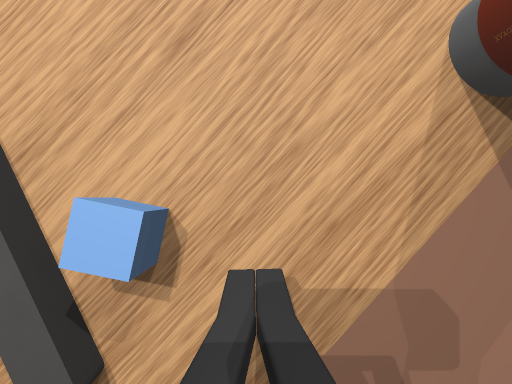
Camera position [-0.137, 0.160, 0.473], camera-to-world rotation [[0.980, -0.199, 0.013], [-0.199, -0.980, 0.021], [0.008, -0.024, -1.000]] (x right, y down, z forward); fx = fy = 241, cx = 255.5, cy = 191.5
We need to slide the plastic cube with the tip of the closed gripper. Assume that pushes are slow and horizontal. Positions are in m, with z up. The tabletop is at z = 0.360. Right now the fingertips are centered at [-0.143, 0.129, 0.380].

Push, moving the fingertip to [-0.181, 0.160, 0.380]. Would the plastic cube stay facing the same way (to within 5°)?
No
